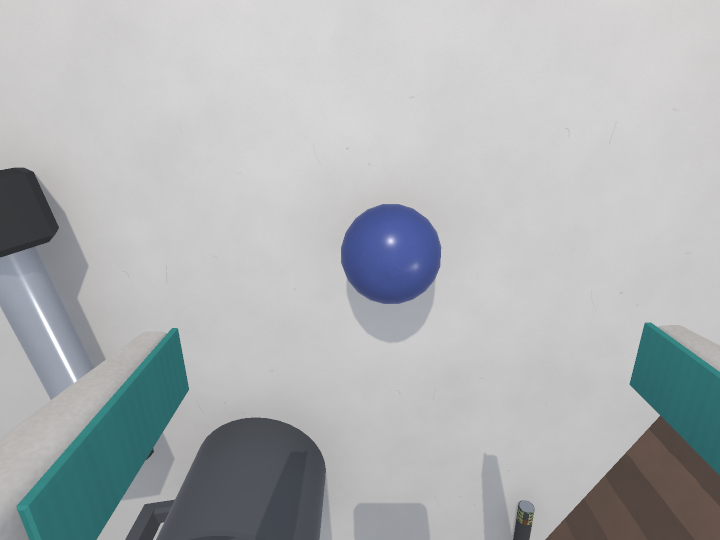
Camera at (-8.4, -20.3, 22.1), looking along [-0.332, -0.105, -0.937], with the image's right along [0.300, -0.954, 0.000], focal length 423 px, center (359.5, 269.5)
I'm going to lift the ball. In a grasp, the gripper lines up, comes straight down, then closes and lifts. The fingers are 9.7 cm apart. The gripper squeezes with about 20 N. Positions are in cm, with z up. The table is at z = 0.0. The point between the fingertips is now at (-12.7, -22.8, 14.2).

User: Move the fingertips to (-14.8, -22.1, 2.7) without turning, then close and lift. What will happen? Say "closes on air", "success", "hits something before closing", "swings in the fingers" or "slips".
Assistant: success
